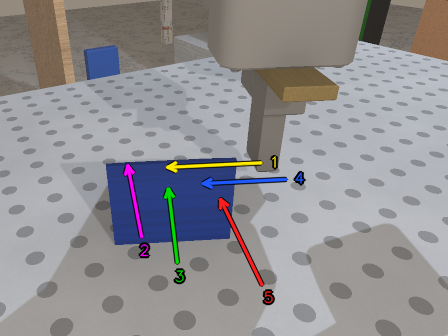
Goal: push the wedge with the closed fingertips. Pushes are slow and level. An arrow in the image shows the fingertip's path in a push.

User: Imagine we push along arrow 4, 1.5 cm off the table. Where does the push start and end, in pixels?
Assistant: From [285, 179] to [203, 183]

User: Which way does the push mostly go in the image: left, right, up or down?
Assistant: left

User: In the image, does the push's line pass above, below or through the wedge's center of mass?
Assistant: Through it

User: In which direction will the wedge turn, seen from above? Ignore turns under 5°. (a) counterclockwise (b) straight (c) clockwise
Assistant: b
